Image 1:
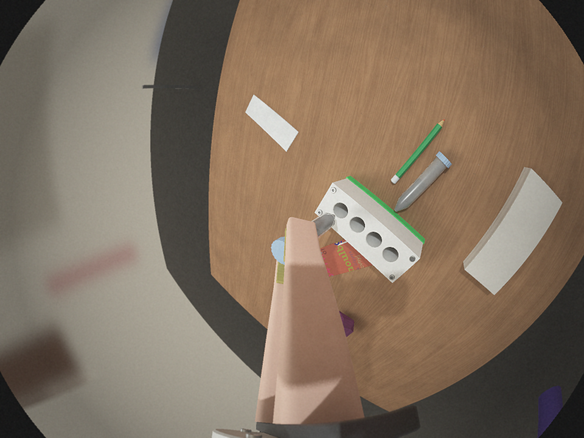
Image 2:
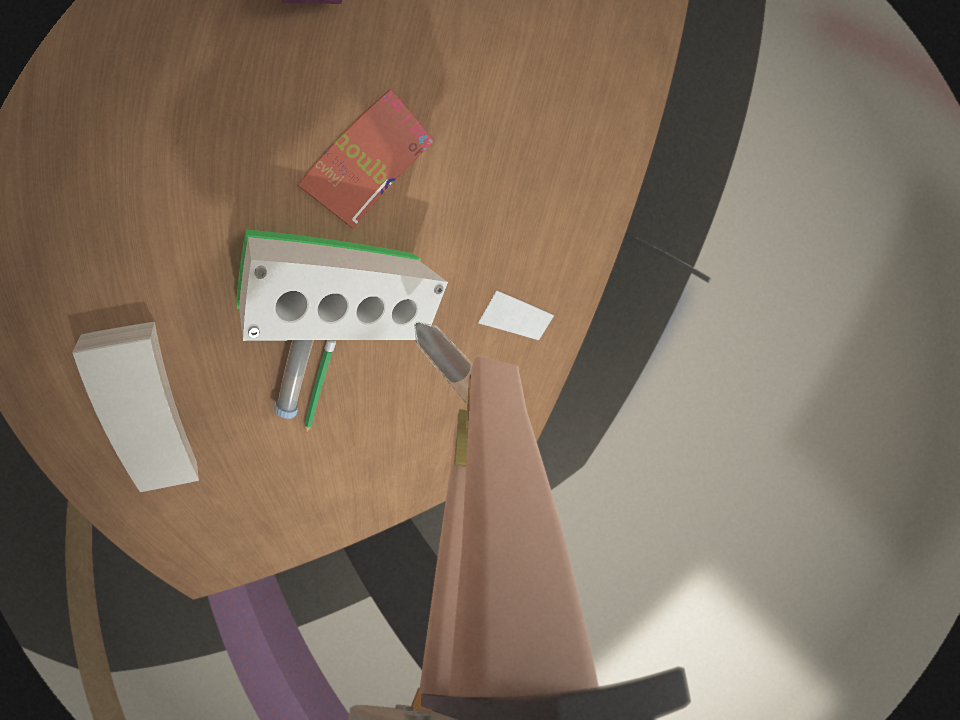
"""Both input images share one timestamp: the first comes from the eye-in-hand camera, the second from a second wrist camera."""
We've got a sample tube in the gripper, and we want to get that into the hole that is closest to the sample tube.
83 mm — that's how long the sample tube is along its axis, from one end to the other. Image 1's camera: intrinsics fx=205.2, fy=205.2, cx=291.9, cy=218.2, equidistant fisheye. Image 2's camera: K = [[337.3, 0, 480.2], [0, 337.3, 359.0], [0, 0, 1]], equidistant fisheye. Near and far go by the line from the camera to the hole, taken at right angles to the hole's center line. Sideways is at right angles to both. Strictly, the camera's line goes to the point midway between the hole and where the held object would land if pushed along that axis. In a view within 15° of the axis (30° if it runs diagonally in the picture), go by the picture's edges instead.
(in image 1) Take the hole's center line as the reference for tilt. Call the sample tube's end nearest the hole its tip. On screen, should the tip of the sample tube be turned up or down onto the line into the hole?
down
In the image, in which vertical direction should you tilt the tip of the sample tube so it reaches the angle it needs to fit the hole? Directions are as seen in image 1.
Down
